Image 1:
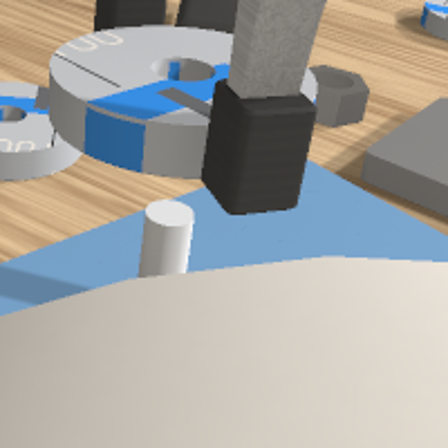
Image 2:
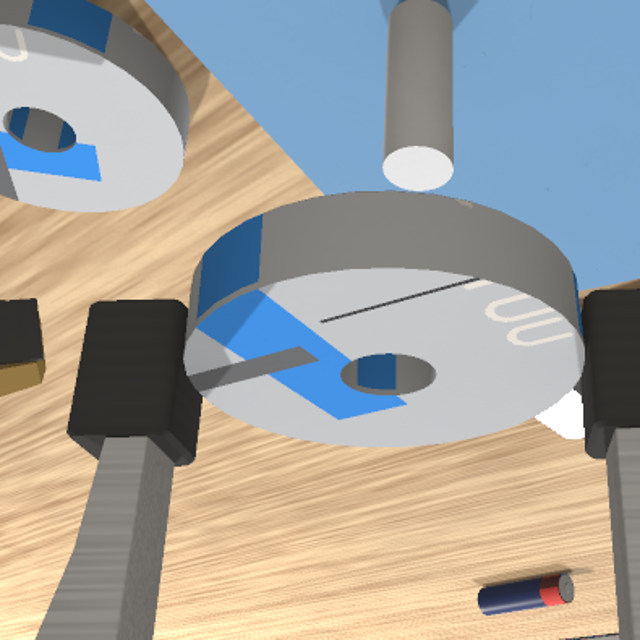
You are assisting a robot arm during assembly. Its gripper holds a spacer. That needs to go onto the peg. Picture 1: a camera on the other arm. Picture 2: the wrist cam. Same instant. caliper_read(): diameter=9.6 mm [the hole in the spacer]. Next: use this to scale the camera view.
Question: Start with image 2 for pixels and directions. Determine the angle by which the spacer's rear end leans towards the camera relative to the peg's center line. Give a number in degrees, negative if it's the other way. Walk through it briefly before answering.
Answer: If it were straight, the spacer would be seen about 61° from end-on
It's seen about 60° from end-on
Its rear end leans 61 - 60 = 1° nearer to the camera, so its leading end points further from the camera
Answer: 1

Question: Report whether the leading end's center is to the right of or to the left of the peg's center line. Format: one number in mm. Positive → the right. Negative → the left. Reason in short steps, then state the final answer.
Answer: Leading end at (387, 307), peg at (418, 169)
Gap along the axis ≈ 18.9 mm
Pushed straight on, it lands at (392, 159)
Its miss has a component of 25.8 px to the left
Scale that way ≈ 8.86 px/mm
Offset = 25.8 / 8.86 = 2.9 mm
Answer: -2.9

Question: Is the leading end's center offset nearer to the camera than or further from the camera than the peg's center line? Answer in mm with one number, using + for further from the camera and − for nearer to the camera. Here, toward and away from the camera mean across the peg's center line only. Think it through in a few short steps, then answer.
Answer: Image 2: leading end at (387, 307), peg at (418, 169)
Image 1: leading end at (178, 117), peg at (169, 212)
Let g be the gap along the axis, d the offset away from image 2's camera, and s the offset to the right in image 2
s ≈ -2.9 mm
In image 2 it looks 14.0 mm out along the axis: 0.79 g + 0.62 d + 0.01 s = 14.0
In image 1 it looks -0.5 mm across the axis (right is positive): 0.95 d - 0.33 s = -0.5
Solving: g = 19.0 mm, d = -1.5 mm
Answer: -1.5

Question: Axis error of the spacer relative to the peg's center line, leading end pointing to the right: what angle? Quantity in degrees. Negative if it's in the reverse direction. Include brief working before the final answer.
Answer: Leading end at (387, 307)
10 mm back along its center line: (388, 395)
If it were straight, that would be at (385, 396)
The difference has a component of 3.4 px to the right
At about 10.16 px/mm, that's 3.4 / 10.16 = 0.3 mm
Its rear end leans asin(0.3 / 10) = 2° that way, so its leading end points to the left
Answer: -2
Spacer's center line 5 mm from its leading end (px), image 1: (181, 87)
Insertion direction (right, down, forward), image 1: [-0.10, 0.89, 0.45]
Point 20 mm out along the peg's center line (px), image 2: (415, 324)
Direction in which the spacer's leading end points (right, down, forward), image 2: [-0.04, -0.90, 0.42]
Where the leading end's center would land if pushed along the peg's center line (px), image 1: (165, 223)

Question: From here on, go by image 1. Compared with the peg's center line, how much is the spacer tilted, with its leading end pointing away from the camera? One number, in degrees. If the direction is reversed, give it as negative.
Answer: -1

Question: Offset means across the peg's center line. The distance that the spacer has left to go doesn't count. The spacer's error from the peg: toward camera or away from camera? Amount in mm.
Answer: Toward camera, 3.2 mm.

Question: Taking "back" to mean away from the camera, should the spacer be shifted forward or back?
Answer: back
